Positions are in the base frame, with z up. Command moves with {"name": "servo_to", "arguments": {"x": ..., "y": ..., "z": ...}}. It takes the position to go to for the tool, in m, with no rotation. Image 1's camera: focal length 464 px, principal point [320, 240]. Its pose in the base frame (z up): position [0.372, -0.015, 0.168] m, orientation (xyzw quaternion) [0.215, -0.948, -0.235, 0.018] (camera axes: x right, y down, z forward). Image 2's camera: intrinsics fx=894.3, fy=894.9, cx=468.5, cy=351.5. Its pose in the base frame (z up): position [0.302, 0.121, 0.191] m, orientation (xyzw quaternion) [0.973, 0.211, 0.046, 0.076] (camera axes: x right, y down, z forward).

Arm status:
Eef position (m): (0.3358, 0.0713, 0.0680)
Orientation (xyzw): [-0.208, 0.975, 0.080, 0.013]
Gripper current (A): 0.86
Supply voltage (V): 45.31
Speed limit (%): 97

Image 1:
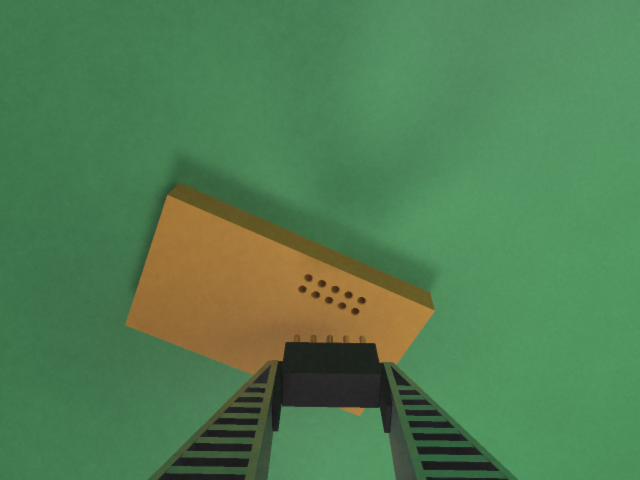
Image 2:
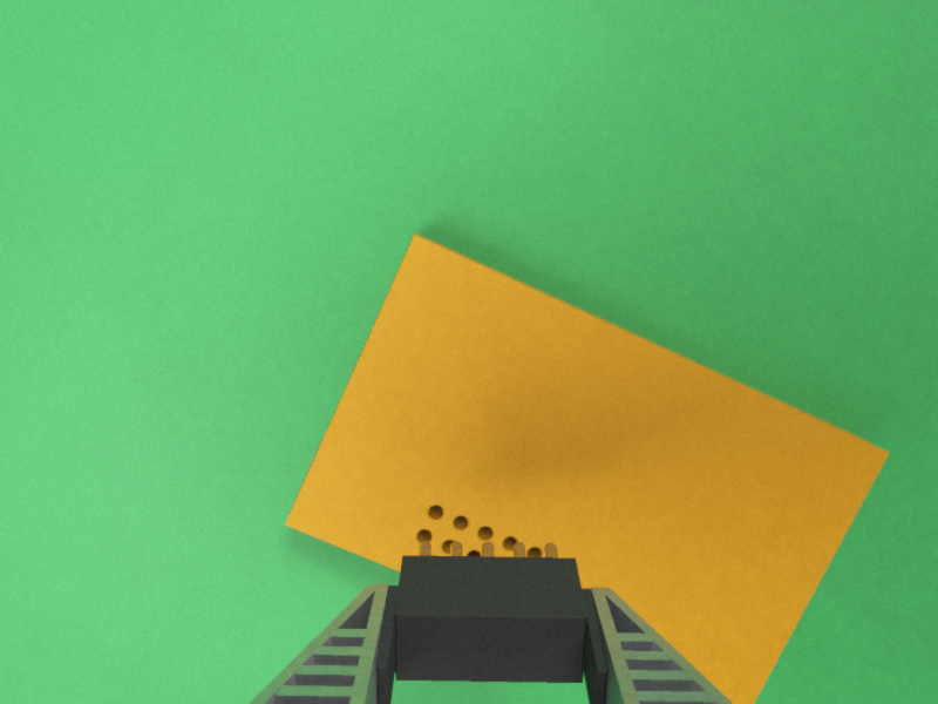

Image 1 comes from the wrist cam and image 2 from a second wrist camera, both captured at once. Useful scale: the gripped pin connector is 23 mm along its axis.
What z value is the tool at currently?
0.0680
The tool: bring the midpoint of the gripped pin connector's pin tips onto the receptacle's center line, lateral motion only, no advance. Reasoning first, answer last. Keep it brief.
Now at (0.3358, 0.0713, 0.0680)
Move by (0.0024, -0.0049, 0.0000)
x: 0.3358 + 0.0024 = 0.3382
y: 0.0713 - 0.0049 = 0.0664
z: 0.0680 + 0.0000 = 0.0680
So: {"name": "servo_to", "arguments": {"x": 0.3382, "y": 0.0664, "z": 0.0680}}
